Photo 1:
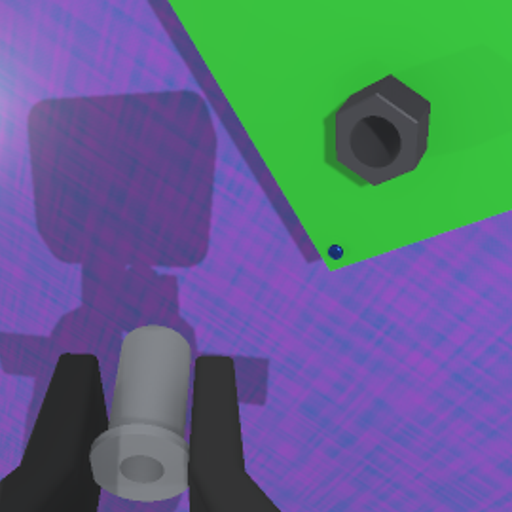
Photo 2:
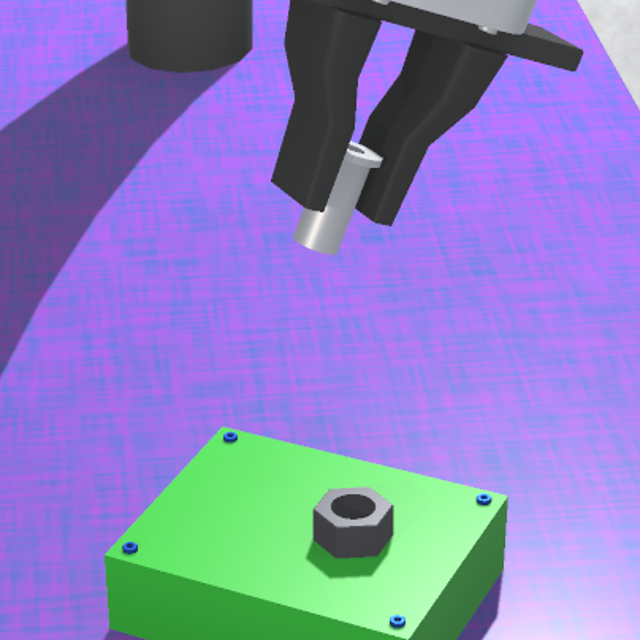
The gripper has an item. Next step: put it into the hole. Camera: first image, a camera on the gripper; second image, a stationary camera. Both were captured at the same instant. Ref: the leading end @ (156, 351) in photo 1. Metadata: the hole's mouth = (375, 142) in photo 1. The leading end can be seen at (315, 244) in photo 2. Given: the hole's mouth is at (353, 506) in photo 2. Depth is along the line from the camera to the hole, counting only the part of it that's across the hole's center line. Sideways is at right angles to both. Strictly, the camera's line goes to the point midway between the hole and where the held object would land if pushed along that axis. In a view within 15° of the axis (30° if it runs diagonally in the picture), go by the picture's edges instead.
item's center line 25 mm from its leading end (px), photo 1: (143, 460)
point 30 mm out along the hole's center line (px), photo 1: (331, 206)
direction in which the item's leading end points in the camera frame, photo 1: [0.01, -0.76, 0.65]
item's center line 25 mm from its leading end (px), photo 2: (349, 154)
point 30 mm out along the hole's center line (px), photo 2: (354, 417)
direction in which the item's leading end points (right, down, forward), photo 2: [-0.32, 0.87, 0.38]
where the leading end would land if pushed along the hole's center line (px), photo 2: (315, 518)
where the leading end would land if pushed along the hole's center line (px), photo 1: (327, 131)
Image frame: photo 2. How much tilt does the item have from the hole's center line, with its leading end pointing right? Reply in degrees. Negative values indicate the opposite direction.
-20
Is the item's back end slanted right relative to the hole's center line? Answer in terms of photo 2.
yes
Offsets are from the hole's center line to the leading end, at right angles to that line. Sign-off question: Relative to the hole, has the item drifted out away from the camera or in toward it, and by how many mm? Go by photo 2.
In toward the camera, 5.9 mm
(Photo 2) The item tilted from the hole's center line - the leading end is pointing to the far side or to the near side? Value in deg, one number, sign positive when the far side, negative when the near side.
-13
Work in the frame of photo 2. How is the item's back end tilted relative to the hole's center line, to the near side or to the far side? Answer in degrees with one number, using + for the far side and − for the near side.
13
